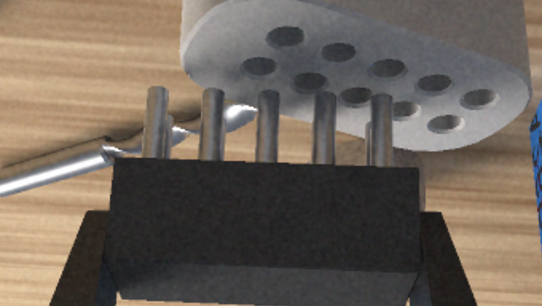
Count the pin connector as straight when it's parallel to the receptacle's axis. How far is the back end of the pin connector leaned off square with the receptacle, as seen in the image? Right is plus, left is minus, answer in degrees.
-1.6°
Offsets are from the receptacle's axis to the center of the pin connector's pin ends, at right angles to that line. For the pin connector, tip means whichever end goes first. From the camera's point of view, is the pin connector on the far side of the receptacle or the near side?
The far side
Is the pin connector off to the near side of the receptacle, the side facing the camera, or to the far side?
far
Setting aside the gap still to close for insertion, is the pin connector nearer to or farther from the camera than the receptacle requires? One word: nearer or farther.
farther
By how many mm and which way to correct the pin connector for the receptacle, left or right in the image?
15 mm right
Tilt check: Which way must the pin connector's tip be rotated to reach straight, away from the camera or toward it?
The tip must be rotated 2.4° away from the camera.
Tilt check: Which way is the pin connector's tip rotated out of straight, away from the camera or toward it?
The tip is rotated 2.4° toward the camera.
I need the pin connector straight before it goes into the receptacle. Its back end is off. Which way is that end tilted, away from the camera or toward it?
Away from the camera.
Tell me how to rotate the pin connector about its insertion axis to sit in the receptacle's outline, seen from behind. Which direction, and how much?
Clockwise, 27.2 degrees
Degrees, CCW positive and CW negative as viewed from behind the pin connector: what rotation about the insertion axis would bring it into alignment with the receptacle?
-27.2°
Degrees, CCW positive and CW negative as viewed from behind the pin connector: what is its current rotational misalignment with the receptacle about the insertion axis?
27.2°
